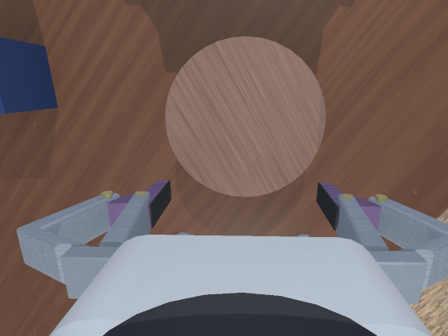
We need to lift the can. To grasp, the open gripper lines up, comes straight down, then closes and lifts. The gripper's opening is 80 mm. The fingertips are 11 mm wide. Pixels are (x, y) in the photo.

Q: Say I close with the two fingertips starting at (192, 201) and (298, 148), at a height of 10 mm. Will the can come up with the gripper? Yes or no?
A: No
